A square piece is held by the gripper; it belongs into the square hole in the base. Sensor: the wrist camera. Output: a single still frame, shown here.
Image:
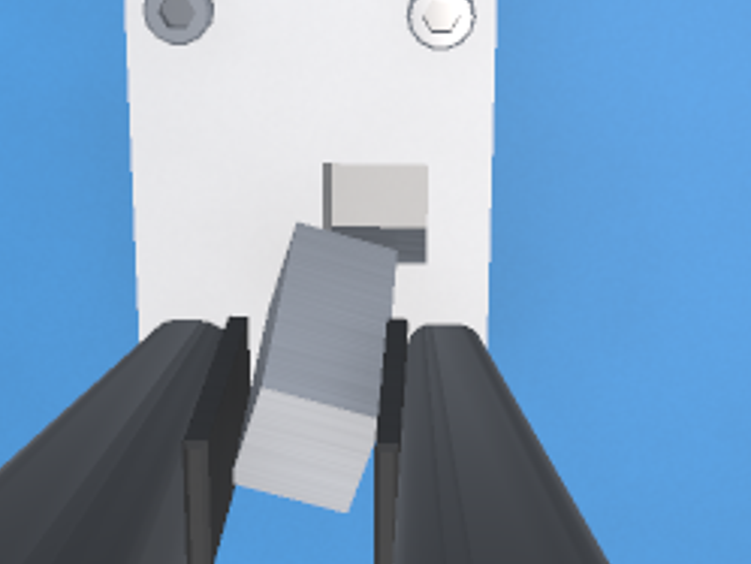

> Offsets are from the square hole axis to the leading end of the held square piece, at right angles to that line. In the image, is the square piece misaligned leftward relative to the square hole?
Yes
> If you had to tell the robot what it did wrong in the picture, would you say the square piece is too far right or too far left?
I'd say it's too far left.
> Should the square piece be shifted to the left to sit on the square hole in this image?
No
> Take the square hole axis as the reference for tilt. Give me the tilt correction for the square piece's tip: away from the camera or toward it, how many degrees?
Away from the camera, 9.9°
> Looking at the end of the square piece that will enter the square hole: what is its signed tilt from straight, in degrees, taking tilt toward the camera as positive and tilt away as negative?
9.9°
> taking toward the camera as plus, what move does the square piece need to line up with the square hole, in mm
+6.6 mm
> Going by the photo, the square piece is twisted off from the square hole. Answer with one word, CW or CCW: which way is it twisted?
CW
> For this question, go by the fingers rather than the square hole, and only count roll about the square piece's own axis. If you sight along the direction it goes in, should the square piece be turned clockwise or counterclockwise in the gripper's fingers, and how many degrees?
Counterclockwise, 17.2 degrees
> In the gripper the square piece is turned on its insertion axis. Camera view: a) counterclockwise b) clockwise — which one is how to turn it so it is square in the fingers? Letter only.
a
